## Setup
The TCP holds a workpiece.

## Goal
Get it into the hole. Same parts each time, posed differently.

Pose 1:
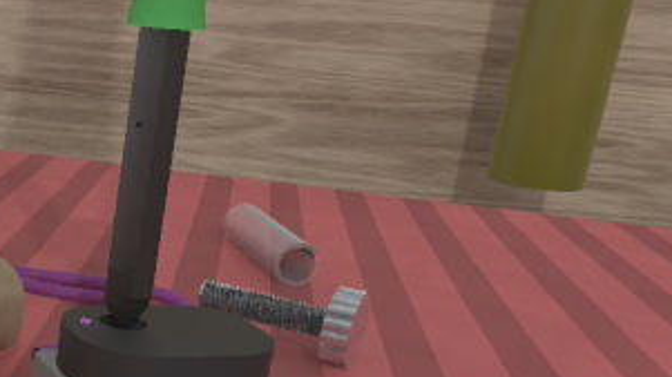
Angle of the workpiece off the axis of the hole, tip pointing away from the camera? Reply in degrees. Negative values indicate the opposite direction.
0
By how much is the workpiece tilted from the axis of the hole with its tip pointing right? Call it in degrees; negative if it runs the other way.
0
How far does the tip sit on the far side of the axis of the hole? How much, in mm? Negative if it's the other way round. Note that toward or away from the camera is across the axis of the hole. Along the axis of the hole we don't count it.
-0.3
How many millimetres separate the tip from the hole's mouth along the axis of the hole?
0.2 mm

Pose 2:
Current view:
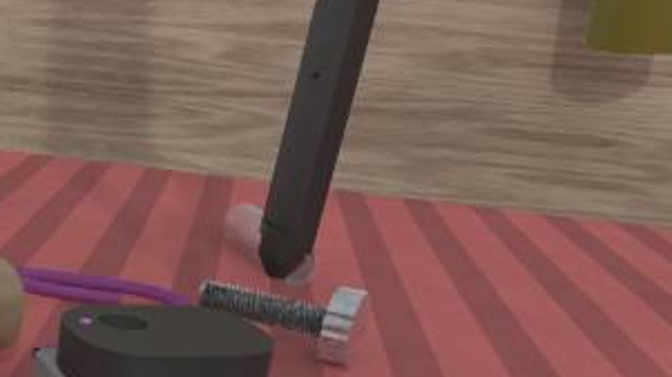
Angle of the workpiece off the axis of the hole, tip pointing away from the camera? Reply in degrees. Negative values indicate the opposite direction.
+2
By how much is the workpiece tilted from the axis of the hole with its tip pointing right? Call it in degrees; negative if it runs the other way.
-3
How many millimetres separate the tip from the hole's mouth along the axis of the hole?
10.3 mm

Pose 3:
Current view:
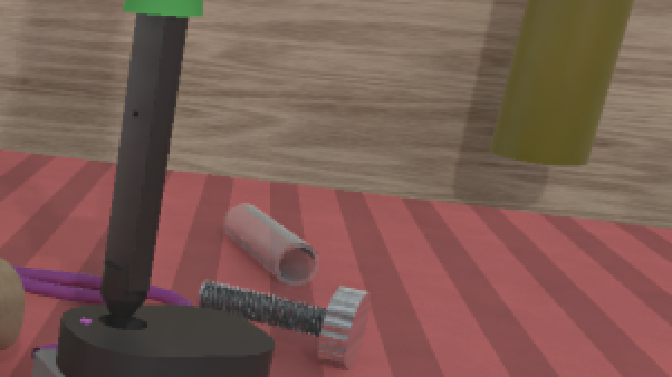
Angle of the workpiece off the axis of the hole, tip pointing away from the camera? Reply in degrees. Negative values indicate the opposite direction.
0
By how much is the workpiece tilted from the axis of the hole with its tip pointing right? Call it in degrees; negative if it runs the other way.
0
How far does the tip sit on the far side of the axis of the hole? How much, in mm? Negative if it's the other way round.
-3.5
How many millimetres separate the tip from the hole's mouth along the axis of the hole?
2.2 mm

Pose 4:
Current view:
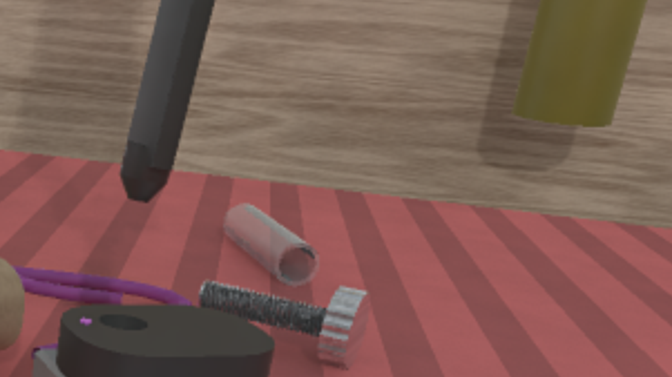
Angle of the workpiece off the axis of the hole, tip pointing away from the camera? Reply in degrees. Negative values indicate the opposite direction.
-6
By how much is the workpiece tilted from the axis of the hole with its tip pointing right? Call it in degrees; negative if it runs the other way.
-6
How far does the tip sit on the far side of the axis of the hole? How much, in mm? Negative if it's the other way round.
-4.4
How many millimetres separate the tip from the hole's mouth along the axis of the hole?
23.1 mm

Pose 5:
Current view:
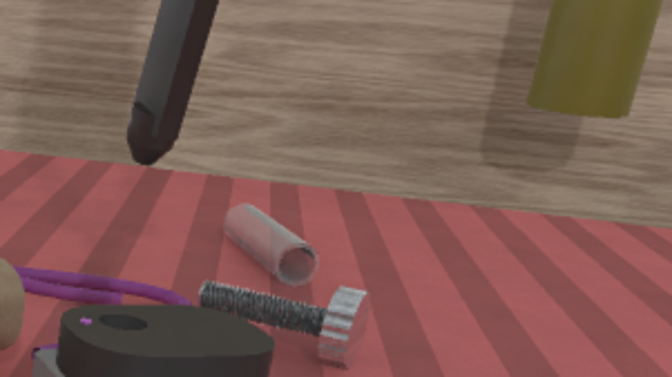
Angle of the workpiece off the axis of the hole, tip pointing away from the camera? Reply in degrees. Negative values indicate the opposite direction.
+10
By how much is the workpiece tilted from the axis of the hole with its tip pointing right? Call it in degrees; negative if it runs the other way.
-8
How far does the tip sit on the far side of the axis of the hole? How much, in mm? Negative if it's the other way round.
-2.0
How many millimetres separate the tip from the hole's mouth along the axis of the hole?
29.3 mm

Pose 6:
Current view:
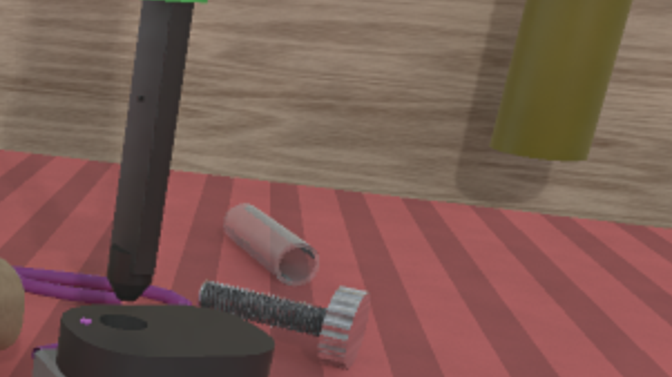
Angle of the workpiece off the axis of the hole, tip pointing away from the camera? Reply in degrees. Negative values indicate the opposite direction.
0
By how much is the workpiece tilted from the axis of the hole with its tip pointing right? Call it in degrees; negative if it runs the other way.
0
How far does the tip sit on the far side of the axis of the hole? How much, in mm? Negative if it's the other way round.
0.0
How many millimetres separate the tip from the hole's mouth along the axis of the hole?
4.3 mm

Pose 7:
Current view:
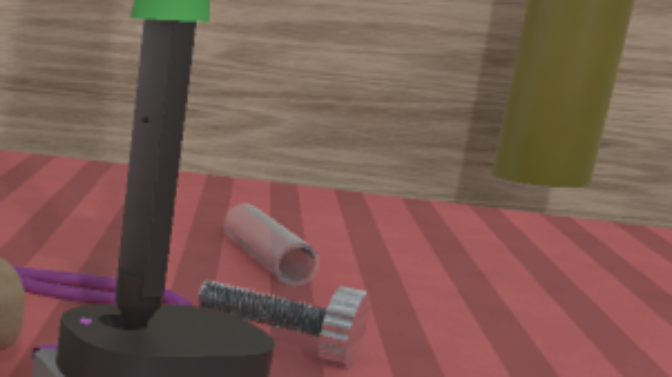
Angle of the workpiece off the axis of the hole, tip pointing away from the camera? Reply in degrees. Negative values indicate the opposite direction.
-2
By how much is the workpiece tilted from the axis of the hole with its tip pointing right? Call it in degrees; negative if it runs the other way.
+2
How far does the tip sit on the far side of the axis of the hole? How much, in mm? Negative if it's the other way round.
-3.7
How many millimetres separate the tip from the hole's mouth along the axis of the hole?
1.3 mm

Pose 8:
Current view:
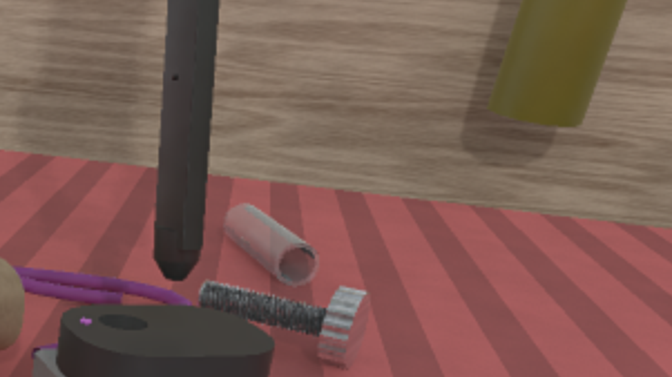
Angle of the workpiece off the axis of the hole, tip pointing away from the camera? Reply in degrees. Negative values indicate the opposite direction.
-5
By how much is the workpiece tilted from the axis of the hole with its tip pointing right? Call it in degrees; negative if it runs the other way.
+5
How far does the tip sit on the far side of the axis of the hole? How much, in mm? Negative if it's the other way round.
+3.9
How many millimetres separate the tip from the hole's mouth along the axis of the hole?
8.1 mm
